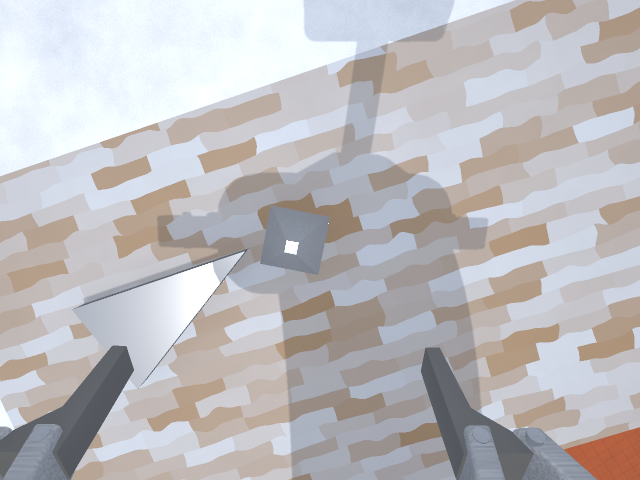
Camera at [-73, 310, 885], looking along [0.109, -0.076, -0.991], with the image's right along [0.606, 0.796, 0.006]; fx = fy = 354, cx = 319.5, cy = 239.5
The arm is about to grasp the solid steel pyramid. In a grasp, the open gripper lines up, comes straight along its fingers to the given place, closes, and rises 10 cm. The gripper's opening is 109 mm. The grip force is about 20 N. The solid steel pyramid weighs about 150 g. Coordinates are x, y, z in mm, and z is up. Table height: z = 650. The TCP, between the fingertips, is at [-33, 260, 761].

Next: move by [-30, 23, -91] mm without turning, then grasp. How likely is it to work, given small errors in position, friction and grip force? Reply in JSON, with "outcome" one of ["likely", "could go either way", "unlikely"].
{"outcome": "could go either way"}
